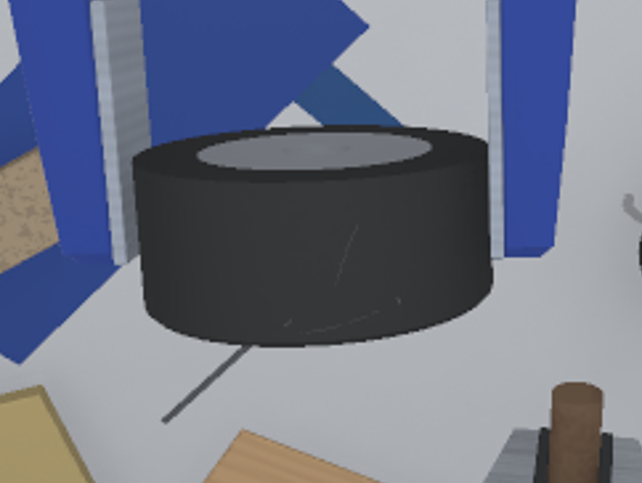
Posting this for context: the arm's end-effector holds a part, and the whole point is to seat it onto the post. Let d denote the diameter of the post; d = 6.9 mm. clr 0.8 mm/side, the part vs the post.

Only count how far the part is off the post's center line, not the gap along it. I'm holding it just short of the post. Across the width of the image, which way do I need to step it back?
To the right.

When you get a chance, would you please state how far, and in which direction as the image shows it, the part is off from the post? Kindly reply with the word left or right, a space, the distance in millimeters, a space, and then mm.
left 33.1 mm

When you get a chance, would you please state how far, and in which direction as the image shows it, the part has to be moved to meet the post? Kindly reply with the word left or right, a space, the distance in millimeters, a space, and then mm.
right 33.1 mm

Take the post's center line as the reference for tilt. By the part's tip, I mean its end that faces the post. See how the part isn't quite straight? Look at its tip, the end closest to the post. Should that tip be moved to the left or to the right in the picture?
Left

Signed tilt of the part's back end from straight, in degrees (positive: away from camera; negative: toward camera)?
+5.4°

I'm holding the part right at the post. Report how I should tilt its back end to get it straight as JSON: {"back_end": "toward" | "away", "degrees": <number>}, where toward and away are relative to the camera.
{"back_end": "toward", "degrees": 5.4}
